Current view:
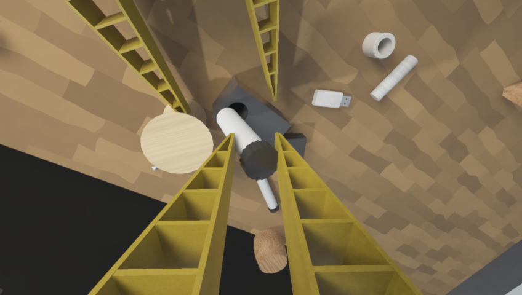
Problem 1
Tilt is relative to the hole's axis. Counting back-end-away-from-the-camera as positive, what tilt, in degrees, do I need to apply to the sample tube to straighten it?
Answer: -2 degrees
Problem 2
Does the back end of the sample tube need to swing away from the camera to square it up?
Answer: No
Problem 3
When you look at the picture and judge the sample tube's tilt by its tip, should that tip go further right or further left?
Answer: The tip should go further right.
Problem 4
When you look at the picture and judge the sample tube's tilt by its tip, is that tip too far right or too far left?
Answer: The tip is too far left.
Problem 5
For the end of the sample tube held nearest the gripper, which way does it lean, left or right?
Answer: right
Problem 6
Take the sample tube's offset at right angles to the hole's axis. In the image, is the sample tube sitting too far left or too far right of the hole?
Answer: Left
